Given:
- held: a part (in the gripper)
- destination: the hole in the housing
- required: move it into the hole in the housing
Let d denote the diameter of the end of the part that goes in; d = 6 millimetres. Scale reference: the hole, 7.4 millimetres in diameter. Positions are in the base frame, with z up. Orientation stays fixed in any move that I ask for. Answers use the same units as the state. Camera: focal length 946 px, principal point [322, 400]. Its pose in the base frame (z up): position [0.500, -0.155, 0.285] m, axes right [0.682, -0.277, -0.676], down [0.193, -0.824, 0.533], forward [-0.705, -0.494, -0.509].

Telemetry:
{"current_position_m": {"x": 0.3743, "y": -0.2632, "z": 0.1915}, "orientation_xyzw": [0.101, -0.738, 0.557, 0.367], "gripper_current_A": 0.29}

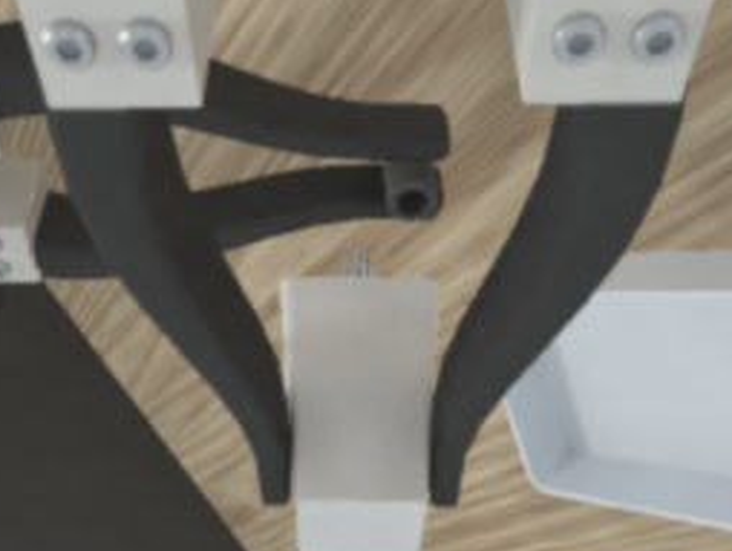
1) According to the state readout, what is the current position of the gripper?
{"x": 0.3743, "y": -0.2632, "z": 0.1915}
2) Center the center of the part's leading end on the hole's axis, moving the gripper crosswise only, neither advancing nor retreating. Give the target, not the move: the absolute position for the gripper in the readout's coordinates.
{"x": 0.3898, "y": -0.2507, "z": 0.1850}
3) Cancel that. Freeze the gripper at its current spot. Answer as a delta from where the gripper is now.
{"x": 0.0000, "y": 0.0000, "z": 0.0000}
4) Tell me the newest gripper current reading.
0.29 A
